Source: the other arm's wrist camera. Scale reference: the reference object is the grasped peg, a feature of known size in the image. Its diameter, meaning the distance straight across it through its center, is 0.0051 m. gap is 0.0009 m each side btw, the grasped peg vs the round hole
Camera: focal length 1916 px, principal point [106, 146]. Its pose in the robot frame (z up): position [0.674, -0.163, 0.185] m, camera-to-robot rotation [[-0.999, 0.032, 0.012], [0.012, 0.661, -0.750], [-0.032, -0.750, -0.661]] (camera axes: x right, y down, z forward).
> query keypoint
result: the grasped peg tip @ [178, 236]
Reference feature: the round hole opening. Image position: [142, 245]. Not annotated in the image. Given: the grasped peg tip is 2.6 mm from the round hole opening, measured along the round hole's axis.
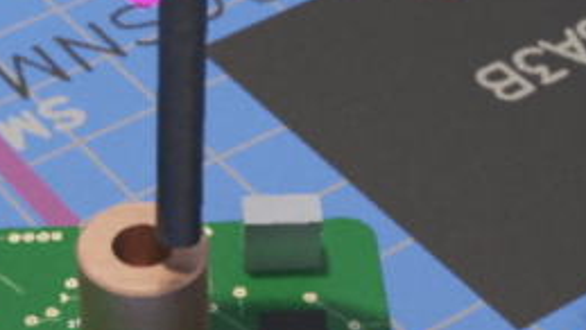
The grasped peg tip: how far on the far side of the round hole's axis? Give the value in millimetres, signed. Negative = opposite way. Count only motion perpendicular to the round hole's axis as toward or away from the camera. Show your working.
Tip at [178, 236], round hole at [142, 245]
Gap along the axis ≈ 2.6 mm
Pushed straight in, it lands at [178, 253]
Its miss has a component of 8.4 px closer to the camera
Scale that way ≈ 6.45 px/mm
Offset = 8.4 / 6.45 = 1.3 mm
So: -1.3
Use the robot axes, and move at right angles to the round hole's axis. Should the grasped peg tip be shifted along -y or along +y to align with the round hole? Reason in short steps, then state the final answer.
Move right ≈ -3.9 mm, along [-1.00, 0.02, 0.00]
Move farther from the camera ≈ 1.3 mm, along [-0.02, -1.00, 0.00]
y: -3.9 × 0.02 + 1.3 × -1.0 = -1.4 mm
So: -y
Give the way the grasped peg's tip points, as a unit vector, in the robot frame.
[0.03, 0.19, -0.98]
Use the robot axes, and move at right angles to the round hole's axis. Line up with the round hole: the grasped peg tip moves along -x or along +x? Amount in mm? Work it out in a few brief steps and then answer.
Move right ≈ -3.9 mm, along [-1.00, 0.02, 0.00]
Move farther from the camera ≈ 1.3 mm, along [-0.02, -1.00, 0.00]
x: -3.9 × -1.0 + 1.3 × -0.02 = 3.9 mm
So: +x, 3.9 mm
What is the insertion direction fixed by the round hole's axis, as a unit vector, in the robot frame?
[0.00, 0.00, -1.00]
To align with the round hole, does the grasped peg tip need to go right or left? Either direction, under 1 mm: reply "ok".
left
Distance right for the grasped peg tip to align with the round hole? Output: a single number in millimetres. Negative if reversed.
-3.9
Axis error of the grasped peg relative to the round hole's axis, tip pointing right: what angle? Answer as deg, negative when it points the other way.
-1
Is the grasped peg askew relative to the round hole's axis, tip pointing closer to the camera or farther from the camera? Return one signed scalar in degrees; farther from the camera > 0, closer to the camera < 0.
-11
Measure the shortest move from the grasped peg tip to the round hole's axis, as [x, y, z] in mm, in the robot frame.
[3.9, -1.4, 0.0]
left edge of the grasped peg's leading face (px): [155, 235]
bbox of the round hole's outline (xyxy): [111, 223, 173, 267]
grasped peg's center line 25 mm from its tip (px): [182, 28]
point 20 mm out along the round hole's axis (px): [138, 105]
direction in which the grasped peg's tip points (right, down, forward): [0.00, 0.86, 0.51]
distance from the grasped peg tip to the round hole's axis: 4.1 mm
